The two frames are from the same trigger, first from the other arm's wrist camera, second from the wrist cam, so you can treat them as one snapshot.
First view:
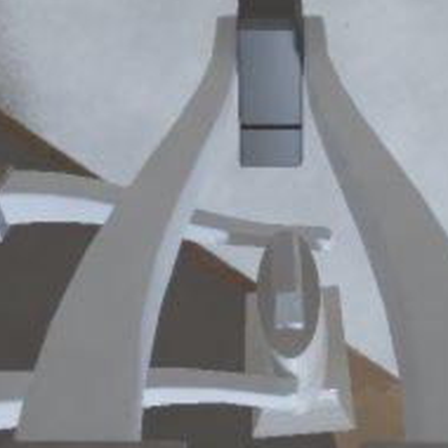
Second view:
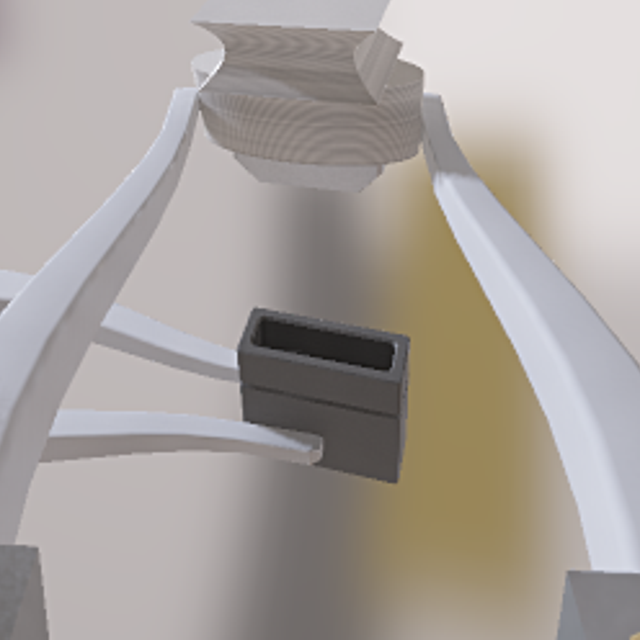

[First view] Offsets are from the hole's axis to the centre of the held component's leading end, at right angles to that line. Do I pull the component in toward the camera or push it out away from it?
Push it out away from the camera, 2.1 mm.
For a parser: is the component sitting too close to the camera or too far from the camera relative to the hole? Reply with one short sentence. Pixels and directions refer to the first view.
It is too close to the camera.
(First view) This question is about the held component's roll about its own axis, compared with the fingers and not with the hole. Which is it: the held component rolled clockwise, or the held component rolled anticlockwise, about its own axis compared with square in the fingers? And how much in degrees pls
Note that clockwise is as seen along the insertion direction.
Clockwise, 15°
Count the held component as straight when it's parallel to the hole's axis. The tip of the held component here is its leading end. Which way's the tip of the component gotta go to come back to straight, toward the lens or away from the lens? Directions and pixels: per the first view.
Toward
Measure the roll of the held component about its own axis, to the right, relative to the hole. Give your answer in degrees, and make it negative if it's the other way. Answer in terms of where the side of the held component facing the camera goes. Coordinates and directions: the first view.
1
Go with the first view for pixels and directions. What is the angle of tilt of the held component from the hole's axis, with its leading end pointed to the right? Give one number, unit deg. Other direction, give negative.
-6
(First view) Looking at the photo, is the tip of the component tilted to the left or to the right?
To the left.
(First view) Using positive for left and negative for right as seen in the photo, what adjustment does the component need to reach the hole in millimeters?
+3.0 mm
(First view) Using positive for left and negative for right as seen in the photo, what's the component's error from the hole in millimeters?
-3.0 mm
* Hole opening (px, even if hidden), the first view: x=270, y=115
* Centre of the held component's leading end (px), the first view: x=284, y=261
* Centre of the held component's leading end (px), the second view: x=311, y=180
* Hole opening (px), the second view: x=323, y=342
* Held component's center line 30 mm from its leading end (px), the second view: x=301, y=35
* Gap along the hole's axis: 40.2 mm
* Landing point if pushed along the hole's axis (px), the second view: x=316, y=329
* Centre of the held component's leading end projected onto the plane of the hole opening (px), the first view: x=284, y=122
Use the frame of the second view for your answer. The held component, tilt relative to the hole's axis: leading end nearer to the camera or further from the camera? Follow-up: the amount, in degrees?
Nearer, 7°
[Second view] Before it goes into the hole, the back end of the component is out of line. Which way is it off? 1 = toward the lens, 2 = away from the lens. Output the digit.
2
